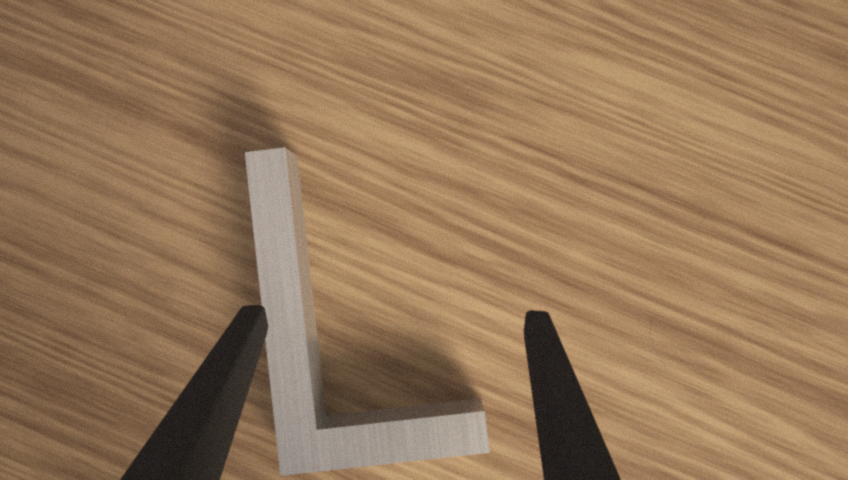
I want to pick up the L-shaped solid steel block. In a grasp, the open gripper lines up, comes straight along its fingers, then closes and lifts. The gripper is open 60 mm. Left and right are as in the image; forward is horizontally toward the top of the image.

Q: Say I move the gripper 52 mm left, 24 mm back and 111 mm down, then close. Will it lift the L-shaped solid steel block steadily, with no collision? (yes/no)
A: yes

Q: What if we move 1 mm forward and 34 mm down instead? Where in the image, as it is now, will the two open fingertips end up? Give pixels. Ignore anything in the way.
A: (301, 302) and (506, 306)

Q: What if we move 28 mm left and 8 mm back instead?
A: (149, 352) and (405, 357)

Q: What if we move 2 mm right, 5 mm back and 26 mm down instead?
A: (301, 325) and (517, 329)

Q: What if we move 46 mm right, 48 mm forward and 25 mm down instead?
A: (460, 135) and (679, 137)

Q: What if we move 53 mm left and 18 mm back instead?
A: (43, 393) and (296, 399)

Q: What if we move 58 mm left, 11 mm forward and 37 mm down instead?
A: (114, 265) and (312, 269)

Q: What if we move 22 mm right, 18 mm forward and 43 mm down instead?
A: (380, 244) and (576, 247)
